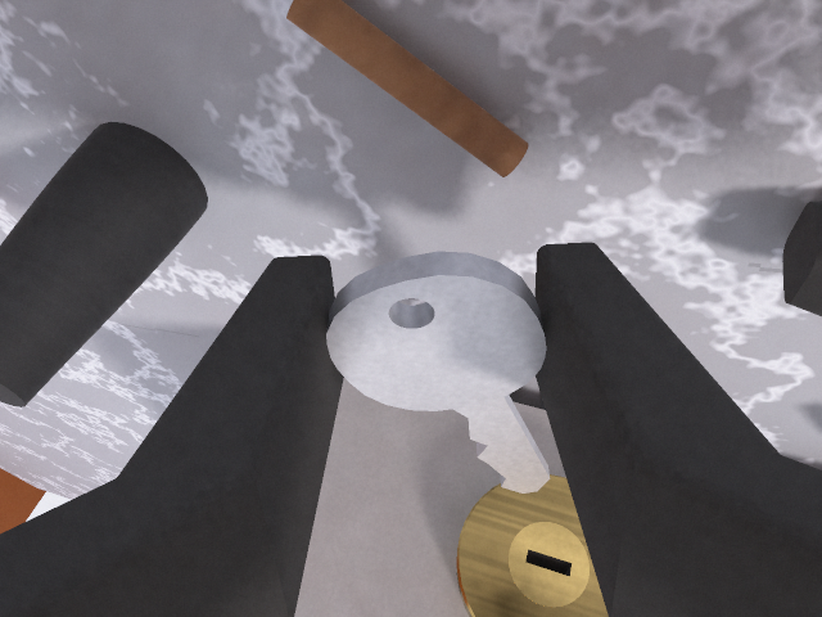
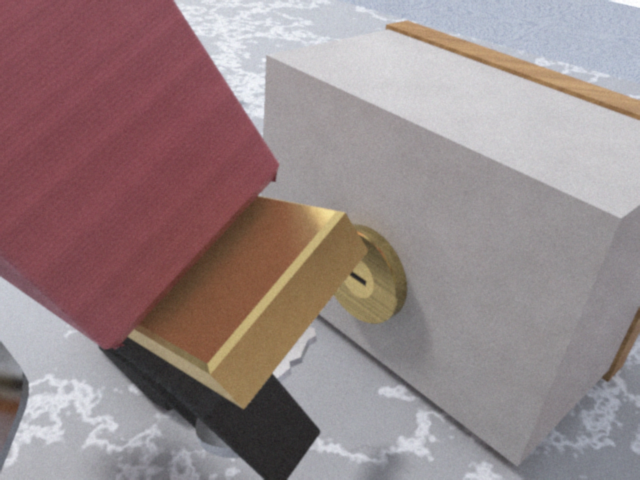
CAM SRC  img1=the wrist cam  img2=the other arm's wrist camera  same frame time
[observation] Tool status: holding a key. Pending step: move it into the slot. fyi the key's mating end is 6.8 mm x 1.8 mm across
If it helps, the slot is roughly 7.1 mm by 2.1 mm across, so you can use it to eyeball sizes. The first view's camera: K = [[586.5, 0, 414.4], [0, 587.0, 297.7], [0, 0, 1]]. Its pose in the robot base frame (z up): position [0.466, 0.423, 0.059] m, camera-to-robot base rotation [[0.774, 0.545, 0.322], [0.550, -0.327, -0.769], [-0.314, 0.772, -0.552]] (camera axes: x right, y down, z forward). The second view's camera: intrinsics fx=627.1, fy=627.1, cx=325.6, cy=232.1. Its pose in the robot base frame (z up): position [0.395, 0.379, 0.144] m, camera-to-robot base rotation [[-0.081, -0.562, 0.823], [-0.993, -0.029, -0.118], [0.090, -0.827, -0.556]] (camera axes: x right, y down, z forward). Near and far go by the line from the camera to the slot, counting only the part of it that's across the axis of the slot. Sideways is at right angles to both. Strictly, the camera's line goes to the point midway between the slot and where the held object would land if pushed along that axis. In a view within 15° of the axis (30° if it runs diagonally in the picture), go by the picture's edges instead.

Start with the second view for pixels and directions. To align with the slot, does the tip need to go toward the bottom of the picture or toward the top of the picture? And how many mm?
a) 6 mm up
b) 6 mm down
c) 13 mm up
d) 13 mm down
a

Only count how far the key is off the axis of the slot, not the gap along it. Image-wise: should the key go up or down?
Up

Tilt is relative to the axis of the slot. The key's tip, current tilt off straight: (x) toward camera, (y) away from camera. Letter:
y

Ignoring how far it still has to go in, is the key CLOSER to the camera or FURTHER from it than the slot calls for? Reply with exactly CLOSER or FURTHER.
CLOSER

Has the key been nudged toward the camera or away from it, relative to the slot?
Toward it

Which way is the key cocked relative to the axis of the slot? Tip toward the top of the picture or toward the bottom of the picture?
up

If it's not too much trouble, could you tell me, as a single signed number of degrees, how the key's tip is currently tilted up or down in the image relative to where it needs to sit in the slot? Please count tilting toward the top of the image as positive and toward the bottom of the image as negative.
+15.4°

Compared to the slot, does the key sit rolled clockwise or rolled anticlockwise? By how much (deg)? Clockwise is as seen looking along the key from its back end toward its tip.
19.2 degrees anticlockwise

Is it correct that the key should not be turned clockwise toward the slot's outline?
No
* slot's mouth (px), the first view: (548, 562)
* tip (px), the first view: (529, 486)
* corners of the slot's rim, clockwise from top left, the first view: (528, 549), (571, 563), (569, 576), (525, 562)
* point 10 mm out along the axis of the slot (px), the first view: (556, 546)
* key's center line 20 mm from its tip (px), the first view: (482, 412)
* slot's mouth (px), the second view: (357, 277)
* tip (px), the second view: (311, 330)
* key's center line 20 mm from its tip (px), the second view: (273, 379)
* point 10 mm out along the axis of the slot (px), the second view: (332, 291)
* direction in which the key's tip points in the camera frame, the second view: [0.43, -0.46, 0.78]
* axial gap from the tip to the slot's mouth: 23 mm
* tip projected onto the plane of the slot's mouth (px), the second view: (370, 295)
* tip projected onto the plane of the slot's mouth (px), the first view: (516, 534)

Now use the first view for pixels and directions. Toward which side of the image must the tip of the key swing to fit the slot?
Left

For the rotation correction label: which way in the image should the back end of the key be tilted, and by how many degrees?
Right, 19.9°
